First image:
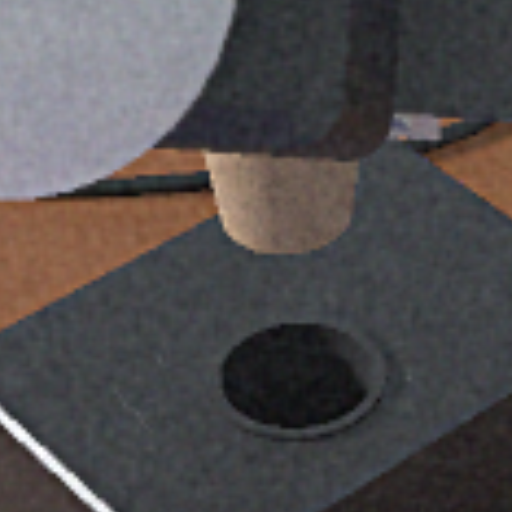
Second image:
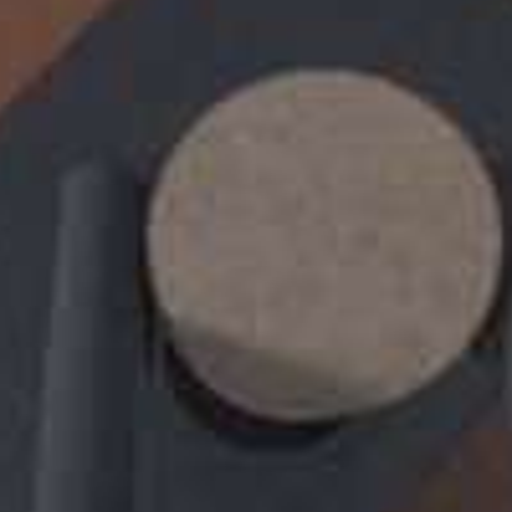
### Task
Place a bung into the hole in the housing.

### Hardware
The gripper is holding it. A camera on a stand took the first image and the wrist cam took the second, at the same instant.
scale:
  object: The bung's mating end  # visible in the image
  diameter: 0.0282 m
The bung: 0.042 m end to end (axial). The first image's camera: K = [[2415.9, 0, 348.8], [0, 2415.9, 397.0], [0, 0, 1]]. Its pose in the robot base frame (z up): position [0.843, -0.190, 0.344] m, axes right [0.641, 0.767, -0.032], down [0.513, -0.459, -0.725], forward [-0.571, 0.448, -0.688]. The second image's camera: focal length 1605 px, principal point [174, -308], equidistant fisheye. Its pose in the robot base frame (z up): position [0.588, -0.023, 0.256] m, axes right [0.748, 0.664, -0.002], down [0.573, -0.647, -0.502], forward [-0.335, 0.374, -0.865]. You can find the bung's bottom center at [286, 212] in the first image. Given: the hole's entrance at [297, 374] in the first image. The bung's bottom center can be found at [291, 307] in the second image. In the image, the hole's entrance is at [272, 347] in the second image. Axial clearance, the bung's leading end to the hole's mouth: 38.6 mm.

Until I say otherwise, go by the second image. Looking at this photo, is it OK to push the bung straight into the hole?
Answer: Yes. It's lined up and straight, so guide it straight in.
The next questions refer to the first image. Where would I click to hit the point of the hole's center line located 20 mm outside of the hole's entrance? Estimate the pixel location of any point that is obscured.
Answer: [292, 292]
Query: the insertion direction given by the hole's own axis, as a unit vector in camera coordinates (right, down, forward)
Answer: [0.03, 0.72, 0.69]
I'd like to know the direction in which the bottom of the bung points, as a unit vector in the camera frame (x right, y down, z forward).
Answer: [0.03, 0.72, 0.69]
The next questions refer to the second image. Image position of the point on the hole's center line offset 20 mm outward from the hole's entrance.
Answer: [281, 327]
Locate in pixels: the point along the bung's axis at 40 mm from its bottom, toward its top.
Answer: [324, 242]
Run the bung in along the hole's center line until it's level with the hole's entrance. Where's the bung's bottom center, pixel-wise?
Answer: [272, 348]
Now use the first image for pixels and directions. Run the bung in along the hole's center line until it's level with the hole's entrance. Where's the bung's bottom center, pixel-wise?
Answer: [297, 375]
